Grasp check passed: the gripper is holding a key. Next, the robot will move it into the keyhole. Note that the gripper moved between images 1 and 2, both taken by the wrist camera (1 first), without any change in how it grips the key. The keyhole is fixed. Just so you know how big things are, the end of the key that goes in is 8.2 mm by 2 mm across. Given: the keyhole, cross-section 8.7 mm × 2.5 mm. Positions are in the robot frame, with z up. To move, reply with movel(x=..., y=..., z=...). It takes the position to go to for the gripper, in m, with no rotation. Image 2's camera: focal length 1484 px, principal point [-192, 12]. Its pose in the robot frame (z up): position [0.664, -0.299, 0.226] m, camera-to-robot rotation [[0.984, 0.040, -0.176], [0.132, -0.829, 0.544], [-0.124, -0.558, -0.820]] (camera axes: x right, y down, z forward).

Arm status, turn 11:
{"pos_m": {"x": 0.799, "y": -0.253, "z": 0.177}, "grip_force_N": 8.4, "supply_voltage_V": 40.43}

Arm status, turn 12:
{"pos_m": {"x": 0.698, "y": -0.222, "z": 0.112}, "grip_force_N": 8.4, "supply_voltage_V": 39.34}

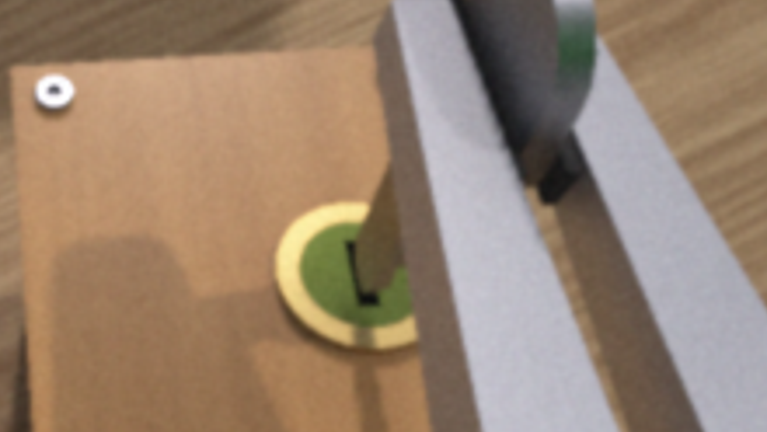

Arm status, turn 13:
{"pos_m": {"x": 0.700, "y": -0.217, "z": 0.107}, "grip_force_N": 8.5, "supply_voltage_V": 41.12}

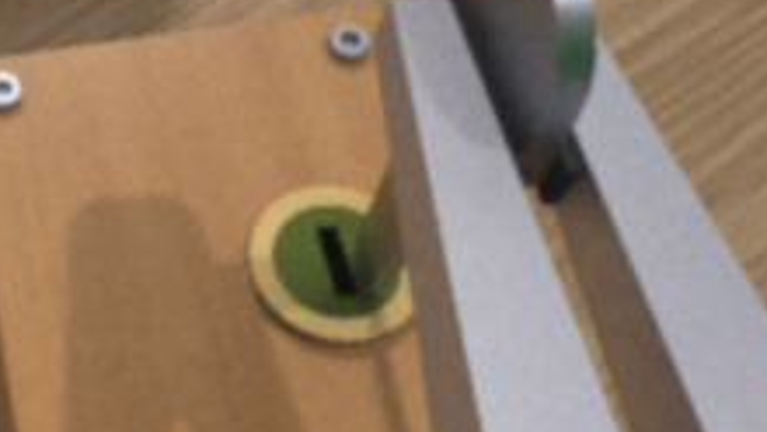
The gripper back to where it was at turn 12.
movel(x=0.698, y=-0.222, z=0.112)

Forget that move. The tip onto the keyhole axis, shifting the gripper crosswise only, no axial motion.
movel(x=0.697, y=-0.215, z=0.107)
